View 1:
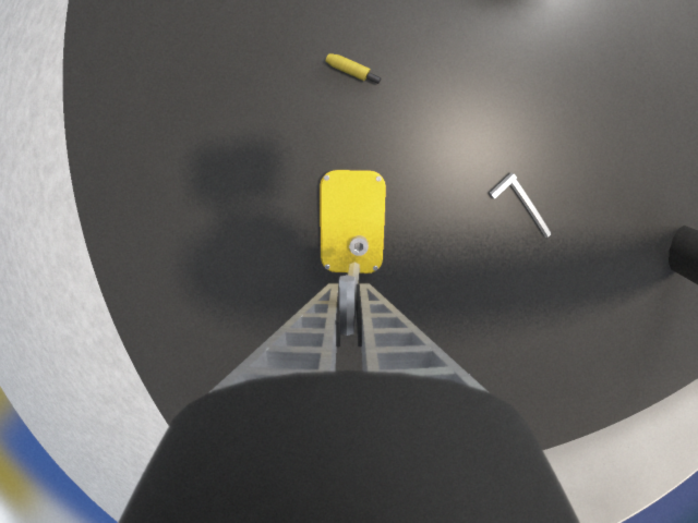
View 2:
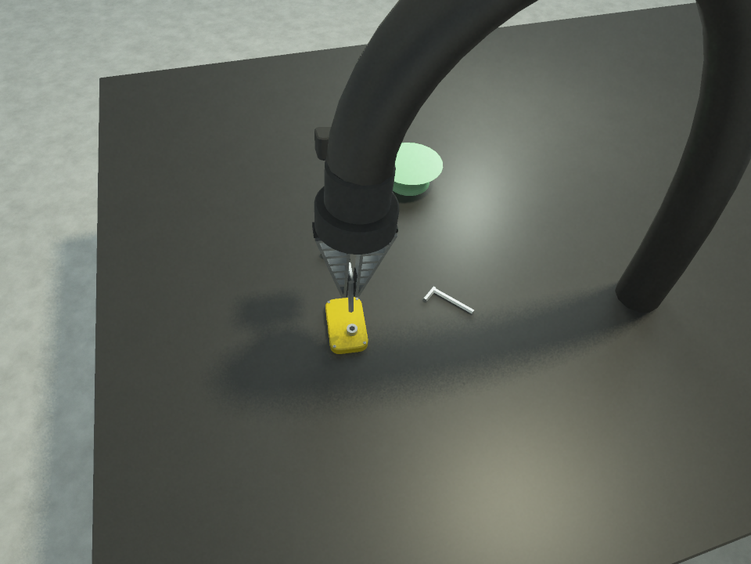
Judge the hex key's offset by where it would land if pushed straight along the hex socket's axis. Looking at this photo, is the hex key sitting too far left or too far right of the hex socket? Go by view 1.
It's sitting too far left.

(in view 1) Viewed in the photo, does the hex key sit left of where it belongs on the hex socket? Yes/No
Yes

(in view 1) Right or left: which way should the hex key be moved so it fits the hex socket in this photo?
right

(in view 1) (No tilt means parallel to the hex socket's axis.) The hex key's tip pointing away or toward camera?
toward
